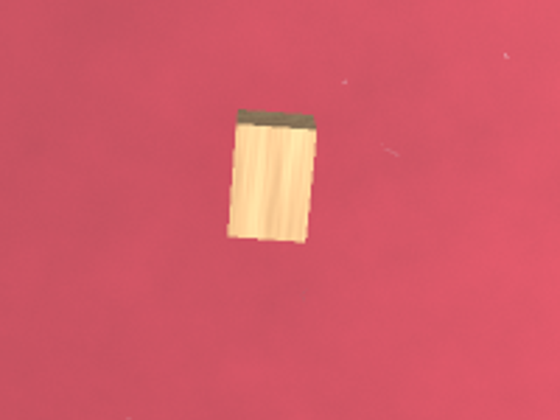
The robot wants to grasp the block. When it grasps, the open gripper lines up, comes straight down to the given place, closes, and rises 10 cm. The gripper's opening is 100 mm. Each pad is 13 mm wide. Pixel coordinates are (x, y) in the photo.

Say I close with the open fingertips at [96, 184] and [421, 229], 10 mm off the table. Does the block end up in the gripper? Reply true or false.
true
